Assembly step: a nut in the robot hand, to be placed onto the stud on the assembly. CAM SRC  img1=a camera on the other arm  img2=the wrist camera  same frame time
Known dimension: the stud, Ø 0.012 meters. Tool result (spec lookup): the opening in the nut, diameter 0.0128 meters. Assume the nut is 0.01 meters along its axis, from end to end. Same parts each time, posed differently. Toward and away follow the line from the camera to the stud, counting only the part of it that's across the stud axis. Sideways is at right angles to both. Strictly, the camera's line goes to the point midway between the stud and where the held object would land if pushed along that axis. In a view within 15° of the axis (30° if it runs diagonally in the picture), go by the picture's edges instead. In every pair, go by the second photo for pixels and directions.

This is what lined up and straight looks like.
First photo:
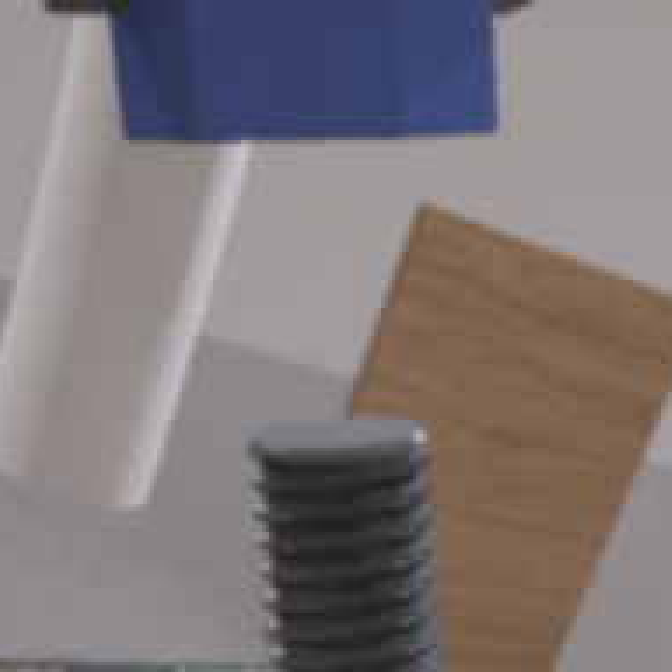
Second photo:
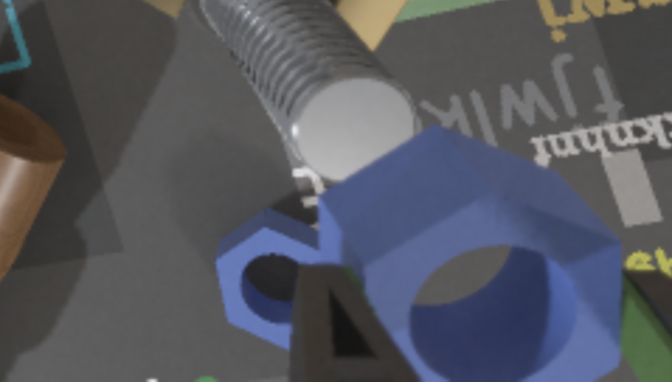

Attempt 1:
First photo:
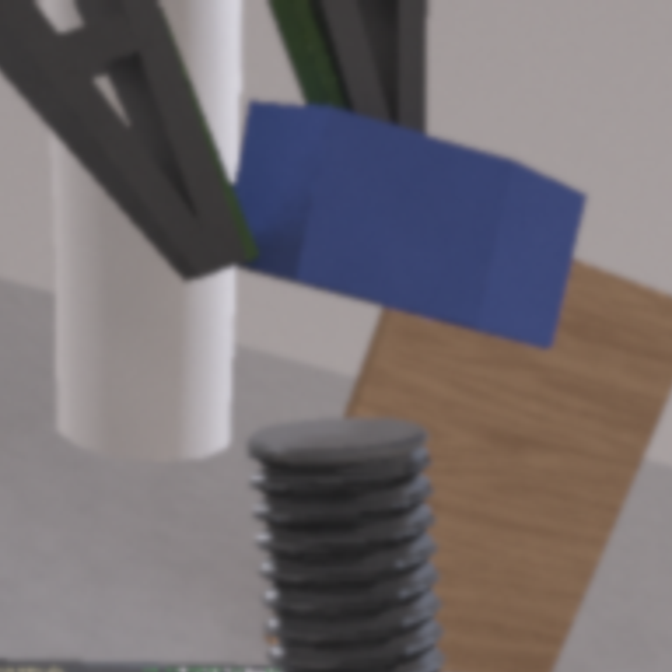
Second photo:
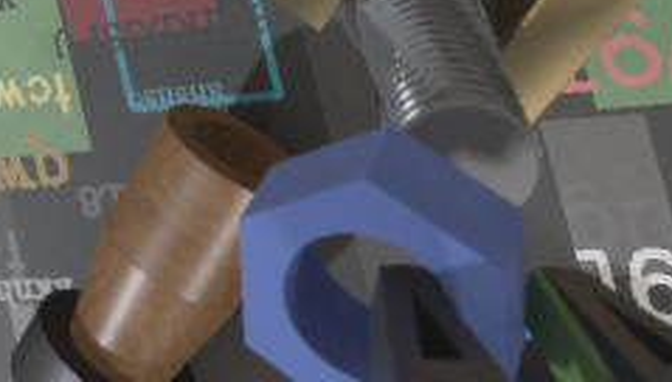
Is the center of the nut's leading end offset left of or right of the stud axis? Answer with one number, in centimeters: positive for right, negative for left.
-0.71

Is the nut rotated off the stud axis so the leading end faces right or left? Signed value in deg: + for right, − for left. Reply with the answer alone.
16

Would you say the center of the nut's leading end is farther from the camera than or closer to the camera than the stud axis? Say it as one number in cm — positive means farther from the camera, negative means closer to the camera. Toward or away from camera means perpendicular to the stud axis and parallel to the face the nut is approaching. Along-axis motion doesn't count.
0.27

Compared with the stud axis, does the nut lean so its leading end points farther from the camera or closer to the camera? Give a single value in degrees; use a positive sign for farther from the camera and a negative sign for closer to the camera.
6

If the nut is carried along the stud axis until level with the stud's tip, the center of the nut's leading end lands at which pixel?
(385, 203)

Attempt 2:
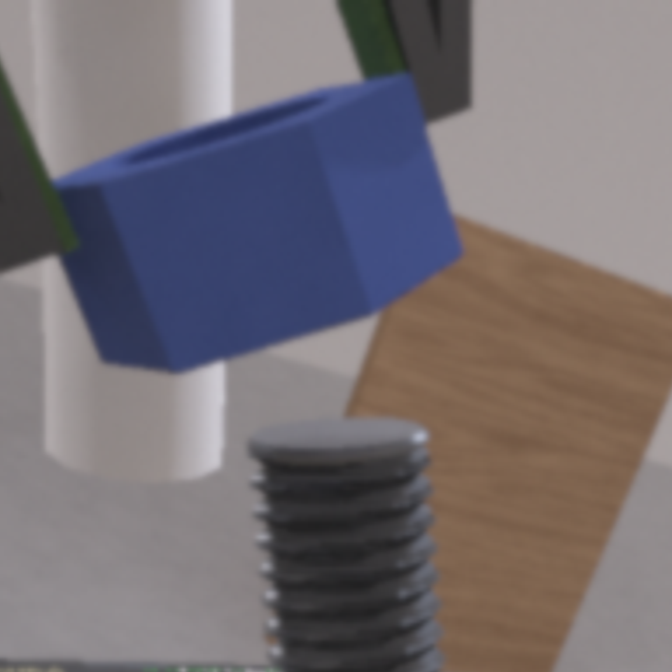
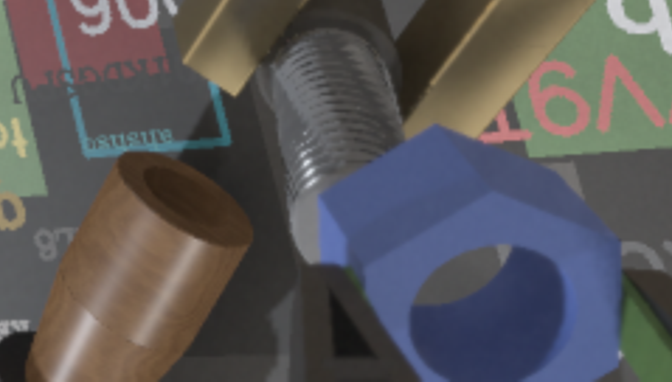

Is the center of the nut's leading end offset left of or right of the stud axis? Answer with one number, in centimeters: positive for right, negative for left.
0.58

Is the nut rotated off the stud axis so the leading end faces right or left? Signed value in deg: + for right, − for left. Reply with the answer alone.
-14

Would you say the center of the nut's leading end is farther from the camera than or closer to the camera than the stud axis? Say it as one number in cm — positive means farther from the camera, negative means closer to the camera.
-0.35

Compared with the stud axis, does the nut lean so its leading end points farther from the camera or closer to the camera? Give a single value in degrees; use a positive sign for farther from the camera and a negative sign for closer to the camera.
-6

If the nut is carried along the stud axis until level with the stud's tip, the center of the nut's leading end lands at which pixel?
(421, 188)

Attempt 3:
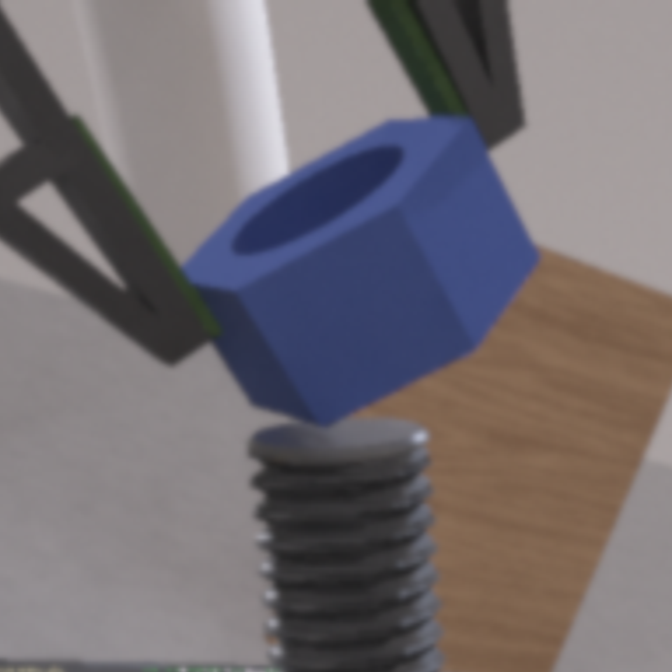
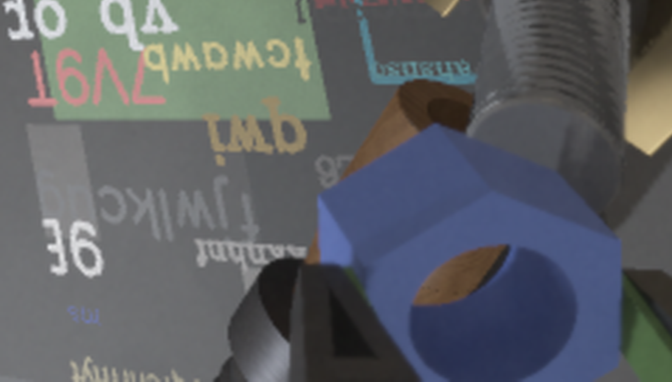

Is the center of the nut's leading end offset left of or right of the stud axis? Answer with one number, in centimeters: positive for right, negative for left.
-0.68

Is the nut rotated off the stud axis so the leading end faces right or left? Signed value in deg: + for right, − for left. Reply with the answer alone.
-29

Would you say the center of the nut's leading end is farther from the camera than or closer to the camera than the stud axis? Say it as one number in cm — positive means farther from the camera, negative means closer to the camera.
0.67

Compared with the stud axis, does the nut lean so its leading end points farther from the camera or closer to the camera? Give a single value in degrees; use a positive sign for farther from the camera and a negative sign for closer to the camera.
3

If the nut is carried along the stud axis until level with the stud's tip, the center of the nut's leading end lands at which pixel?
(441, 208)

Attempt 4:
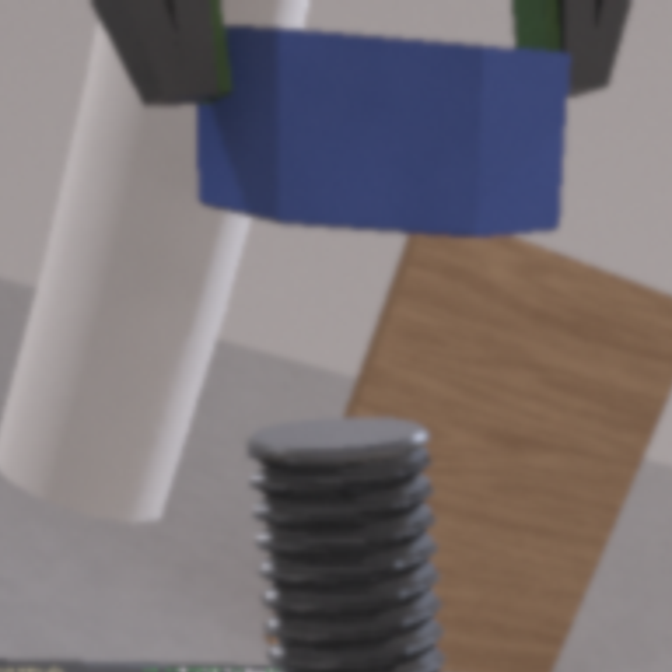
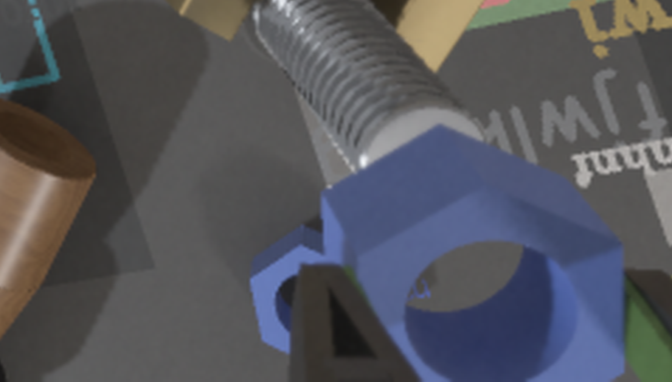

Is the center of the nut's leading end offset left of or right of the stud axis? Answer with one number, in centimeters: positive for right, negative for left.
-0.31

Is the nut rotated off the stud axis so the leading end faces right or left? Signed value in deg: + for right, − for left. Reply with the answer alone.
2

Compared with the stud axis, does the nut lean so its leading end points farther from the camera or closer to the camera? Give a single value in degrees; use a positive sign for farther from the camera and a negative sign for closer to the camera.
5

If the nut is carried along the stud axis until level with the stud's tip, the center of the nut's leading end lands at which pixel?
(382, 161)
